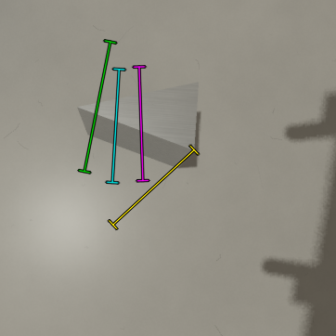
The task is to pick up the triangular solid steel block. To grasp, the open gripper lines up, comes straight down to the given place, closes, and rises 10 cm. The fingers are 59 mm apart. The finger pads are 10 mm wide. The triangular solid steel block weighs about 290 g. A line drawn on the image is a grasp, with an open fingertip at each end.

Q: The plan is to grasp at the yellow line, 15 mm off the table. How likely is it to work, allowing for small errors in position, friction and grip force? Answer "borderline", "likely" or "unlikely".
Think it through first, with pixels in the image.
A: Open fingertips: [112, 224] and [194, 150]
Way in: clear.
The fingers overlap it by 30 mm from their tips.
They meet a corner or a slope.
That's too steep for friction to hold.
Answer: unlikely
